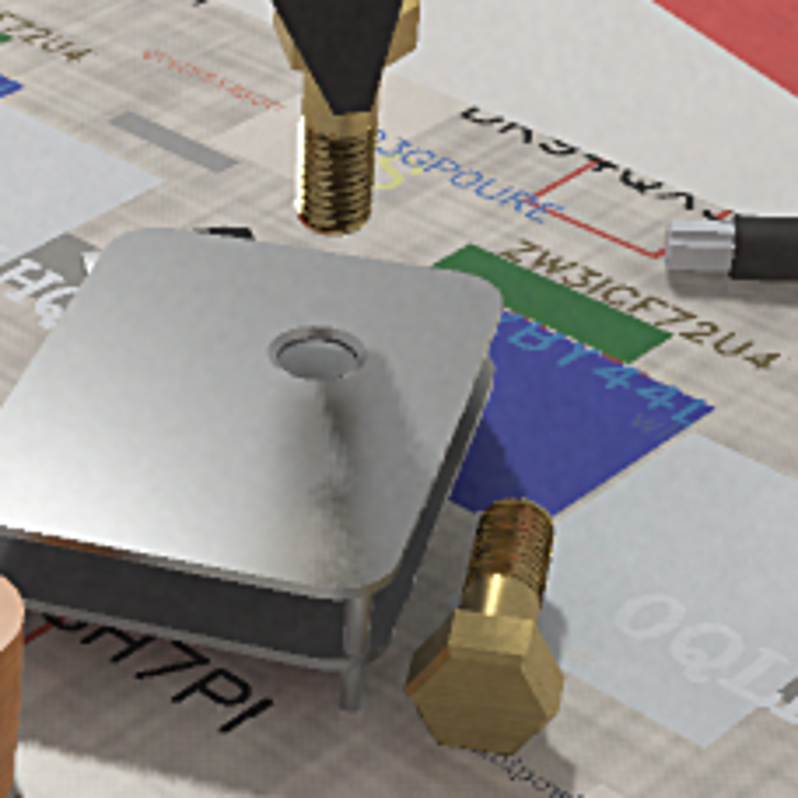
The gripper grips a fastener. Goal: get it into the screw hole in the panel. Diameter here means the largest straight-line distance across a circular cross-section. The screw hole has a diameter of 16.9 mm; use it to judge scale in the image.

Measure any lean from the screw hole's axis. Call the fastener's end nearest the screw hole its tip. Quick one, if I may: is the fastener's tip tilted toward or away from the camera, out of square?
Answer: Away
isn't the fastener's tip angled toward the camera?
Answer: no
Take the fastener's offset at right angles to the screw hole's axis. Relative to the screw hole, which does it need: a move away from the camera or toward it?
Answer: toward
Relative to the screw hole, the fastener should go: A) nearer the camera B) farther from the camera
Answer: A
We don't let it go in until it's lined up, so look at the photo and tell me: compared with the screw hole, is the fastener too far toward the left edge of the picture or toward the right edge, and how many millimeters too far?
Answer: Toward the right edge, 1 mm
